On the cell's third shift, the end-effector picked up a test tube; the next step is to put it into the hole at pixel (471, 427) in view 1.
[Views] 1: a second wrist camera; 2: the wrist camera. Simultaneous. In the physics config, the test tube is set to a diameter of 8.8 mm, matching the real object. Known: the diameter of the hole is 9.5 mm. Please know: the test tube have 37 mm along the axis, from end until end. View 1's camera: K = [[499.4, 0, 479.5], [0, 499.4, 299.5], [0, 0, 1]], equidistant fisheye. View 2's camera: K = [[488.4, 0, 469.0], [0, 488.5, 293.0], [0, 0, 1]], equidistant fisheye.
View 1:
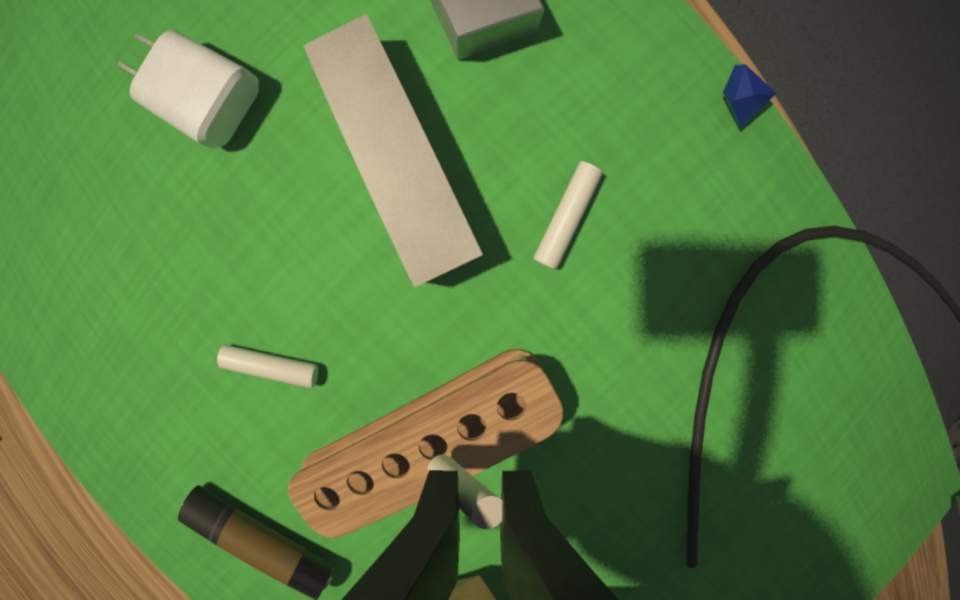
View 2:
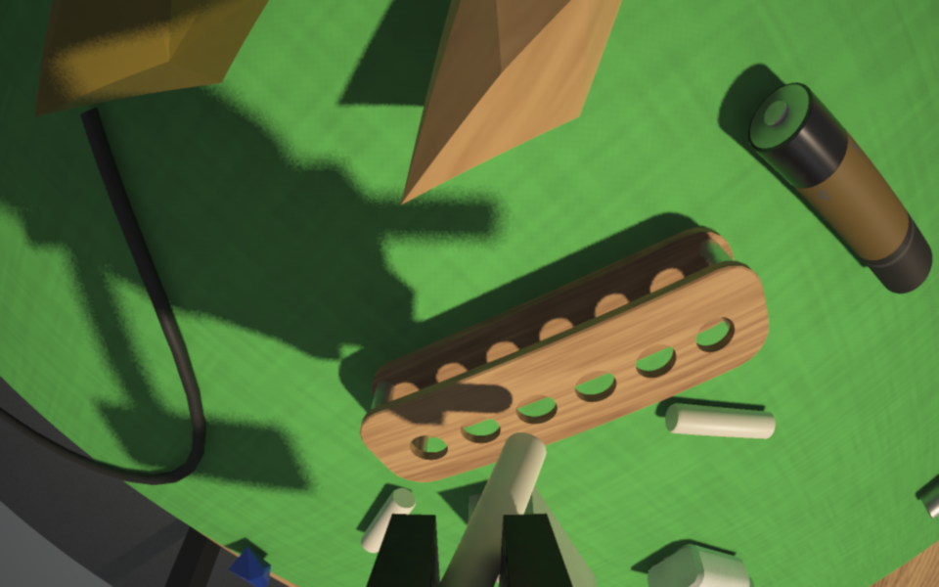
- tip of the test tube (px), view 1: [440, 467]
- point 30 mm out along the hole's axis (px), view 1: [473, 467]
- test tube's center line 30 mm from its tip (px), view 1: [477, 502]
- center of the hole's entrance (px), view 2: [480, 430]
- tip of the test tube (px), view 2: [527, 444]
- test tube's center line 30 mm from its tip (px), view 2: [472, 572]
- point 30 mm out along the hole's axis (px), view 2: [478, 540]
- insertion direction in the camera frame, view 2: [0.03, -0.52, 0.85]
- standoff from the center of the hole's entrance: 11.9 mm
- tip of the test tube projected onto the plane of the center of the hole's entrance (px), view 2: [524, 405]
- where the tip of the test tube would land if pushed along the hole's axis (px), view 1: [442, 452]
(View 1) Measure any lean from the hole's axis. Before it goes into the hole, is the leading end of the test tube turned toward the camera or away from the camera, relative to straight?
away
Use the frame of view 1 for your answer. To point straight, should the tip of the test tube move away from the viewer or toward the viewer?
toward
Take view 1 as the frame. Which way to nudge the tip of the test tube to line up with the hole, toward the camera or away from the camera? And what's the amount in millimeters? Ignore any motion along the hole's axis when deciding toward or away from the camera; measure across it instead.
toward, 9.1 mm
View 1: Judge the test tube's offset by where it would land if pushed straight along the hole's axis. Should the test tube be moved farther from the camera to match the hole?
No
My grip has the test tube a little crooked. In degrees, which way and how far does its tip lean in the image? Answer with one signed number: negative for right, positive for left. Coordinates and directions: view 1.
20°
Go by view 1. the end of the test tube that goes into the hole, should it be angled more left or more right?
right
